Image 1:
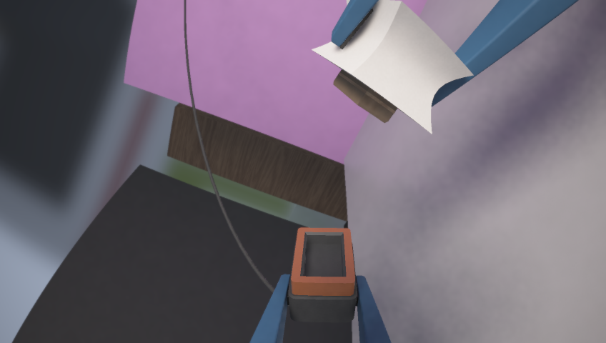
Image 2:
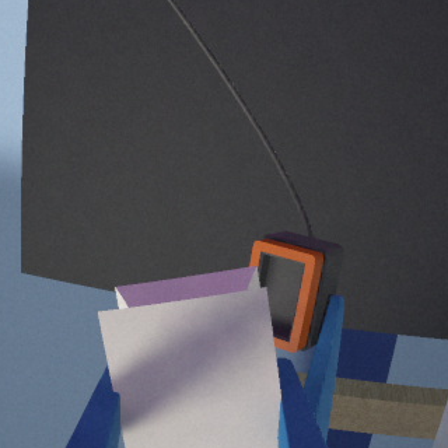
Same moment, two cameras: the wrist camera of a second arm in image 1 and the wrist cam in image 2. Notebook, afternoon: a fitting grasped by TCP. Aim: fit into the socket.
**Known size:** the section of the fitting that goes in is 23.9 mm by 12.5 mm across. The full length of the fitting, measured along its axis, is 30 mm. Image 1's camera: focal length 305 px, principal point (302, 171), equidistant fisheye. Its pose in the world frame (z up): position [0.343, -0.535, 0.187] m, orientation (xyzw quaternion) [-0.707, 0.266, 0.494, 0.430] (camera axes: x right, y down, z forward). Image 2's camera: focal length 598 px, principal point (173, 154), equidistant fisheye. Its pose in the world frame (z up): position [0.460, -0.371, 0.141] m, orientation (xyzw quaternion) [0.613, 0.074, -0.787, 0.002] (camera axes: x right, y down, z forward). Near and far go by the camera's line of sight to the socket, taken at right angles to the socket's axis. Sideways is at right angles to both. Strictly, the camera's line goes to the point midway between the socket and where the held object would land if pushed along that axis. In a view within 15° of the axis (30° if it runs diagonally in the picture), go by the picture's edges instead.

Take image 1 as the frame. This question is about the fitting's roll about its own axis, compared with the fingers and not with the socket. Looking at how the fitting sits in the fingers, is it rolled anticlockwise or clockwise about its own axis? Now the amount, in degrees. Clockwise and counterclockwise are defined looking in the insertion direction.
Anticlockwise, 10°
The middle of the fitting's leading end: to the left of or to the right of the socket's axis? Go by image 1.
Right
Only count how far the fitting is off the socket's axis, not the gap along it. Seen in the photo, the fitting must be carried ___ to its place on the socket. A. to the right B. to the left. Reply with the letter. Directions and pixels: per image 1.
B
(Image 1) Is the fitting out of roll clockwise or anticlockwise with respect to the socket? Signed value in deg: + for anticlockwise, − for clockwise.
19
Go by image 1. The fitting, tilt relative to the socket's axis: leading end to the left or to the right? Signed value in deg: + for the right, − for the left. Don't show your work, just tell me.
-33
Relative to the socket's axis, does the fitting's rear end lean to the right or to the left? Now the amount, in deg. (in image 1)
Right, 33°
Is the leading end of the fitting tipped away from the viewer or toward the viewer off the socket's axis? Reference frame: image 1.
Toward
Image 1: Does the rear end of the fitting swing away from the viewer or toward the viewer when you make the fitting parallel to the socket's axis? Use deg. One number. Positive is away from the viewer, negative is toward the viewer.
-6
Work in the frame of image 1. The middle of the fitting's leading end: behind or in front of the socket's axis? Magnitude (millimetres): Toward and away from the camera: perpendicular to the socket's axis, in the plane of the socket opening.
Behind, 1.7 mm
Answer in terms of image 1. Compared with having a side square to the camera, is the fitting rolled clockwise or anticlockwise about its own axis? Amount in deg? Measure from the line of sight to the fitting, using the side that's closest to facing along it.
Anticlockwise, 30°
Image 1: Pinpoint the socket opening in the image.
(323, 252)
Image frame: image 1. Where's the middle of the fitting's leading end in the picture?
(357, 102)
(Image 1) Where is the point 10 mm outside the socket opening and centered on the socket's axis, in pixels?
(324, 233)
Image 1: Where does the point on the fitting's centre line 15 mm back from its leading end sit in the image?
(382, 65)
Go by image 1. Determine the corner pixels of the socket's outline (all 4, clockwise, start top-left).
(306, 233), (341, 233), (343, 275), (302, 274)
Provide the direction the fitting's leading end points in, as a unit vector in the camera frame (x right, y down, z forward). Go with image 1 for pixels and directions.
[-0.54, 0.77, 0.33]
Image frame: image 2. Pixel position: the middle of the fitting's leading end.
(198, 345)
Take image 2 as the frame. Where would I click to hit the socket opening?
(275, 296)
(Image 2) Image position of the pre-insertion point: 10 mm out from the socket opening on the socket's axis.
(261, 301)
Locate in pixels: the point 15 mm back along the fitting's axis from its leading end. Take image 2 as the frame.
(197, 365)
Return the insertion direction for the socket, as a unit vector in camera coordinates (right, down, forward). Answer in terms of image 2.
[0.60, 0.03, 0.80]
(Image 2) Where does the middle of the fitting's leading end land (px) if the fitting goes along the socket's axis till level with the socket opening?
(302, 302)
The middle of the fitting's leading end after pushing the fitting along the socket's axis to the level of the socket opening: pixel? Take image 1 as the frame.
(349, 251)
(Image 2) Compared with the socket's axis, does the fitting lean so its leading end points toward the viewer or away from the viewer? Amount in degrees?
Away, 30°
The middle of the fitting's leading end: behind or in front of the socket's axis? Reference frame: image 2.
In front
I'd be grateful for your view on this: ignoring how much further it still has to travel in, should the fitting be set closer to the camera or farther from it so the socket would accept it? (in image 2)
farther
